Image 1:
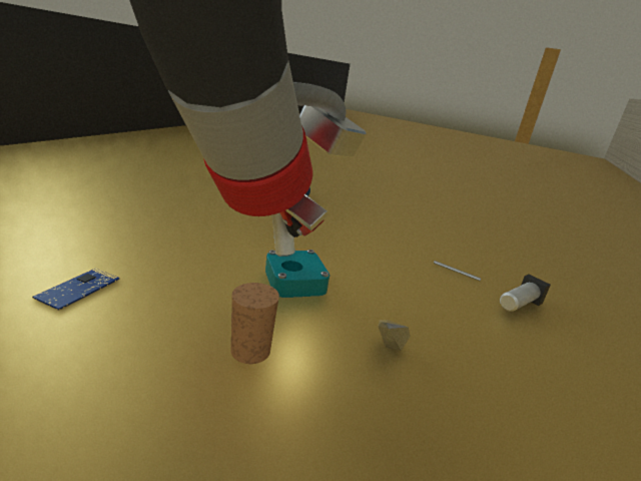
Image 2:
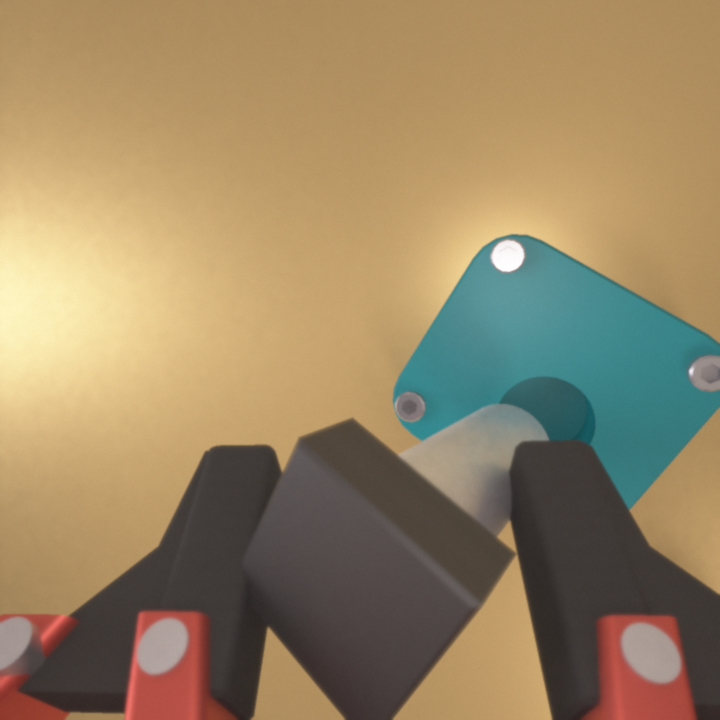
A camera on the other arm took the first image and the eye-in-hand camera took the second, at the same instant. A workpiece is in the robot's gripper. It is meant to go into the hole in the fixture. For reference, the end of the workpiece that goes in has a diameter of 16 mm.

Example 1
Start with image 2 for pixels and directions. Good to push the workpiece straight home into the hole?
Not yet. Tilt the workpiece's rear end 16° right and 3° away from the camera, pivoting on its tip. Shift the workpiece 7.0 mm right and 1.5 mm towards the camera. Then guide it straight in.

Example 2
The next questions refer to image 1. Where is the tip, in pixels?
(285, 254)

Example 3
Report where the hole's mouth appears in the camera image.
(292, 265)

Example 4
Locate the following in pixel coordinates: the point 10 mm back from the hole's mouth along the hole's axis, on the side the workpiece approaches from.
(293, 255)

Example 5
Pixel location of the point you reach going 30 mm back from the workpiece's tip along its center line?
(282, 218)

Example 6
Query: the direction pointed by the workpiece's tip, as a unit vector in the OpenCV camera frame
[0.07, 0.98, 0.20]

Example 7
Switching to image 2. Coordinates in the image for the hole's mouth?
(543, 422)

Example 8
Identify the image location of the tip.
(506, 445)

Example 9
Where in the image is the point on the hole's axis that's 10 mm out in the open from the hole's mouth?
(547, 437)

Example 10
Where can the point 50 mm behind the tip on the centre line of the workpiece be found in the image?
(347, 579)

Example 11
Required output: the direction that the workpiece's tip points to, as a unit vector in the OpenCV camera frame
[0.56, -0.11, 0.82]

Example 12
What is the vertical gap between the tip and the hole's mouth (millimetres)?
8.5 mm

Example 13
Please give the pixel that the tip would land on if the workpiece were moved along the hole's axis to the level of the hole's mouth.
(507, 432)

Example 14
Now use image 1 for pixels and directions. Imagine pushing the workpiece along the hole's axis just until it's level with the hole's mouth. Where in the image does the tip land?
(284, 263)

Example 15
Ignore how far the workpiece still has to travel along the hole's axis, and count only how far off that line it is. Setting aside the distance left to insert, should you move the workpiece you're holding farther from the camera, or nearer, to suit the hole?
Nearer

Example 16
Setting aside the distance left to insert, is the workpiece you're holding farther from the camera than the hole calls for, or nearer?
Farther

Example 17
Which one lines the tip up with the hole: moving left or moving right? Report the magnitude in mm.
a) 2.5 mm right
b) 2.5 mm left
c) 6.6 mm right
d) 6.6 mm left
c

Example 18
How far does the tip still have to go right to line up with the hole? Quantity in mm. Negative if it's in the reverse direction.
6.6
